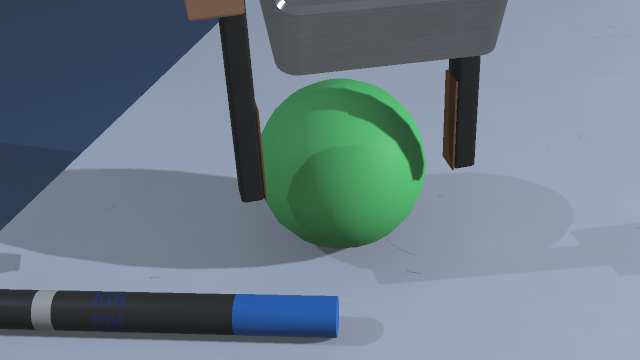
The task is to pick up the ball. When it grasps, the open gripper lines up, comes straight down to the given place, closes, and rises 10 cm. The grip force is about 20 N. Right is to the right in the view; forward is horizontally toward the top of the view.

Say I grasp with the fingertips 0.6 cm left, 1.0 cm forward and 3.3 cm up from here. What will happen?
The fingers miss it, and close on air.
